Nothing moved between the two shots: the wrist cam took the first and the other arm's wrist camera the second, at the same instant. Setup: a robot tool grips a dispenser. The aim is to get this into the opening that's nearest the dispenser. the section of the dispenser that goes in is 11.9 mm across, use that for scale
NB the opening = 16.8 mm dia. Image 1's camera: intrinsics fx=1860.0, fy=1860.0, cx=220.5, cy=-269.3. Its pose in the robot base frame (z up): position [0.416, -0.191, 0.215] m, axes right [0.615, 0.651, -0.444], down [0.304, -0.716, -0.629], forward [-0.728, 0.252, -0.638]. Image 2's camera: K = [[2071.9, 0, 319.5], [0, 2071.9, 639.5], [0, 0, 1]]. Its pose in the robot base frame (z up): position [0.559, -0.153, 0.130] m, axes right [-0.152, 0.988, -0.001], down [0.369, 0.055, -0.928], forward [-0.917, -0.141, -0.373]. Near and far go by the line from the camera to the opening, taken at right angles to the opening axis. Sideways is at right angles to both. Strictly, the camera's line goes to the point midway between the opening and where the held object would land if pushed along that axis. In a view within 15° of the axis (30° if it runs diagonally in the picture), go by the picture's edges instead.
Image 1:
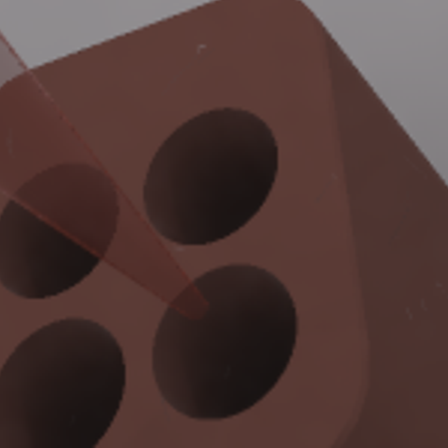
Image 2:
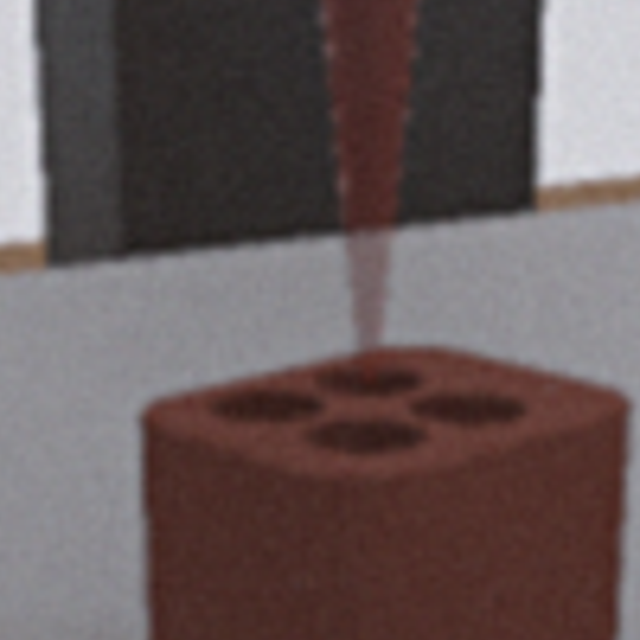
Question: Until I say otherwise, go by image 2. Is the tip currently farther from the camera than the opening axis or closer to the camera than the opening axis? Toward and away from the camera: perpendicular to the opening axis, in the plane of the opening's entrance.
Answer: closer
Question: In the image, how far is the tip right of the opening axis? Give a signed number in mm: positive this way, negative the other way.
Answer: 0.3
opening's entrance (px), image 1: (223, 340)
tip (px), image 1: (197, 308)
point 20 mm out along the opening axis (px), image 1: (131, 253)
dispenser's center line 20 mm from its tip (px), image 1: (100, 217)
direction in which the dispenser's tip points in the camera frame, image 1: [0.45, 0.63, 0.64]
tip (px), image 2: (368, 381)
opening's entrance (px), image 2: (365, 435)
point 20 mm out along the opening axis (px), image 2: (366, 286)
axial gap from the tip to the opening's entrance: 7.6 mm
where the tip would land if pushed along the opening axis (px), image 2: (367, 437)
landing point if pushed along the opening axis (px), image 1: (230, 340)
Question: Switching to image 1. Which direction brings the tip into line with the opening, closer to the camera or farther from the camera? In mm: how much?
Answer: 0.7 mm farther
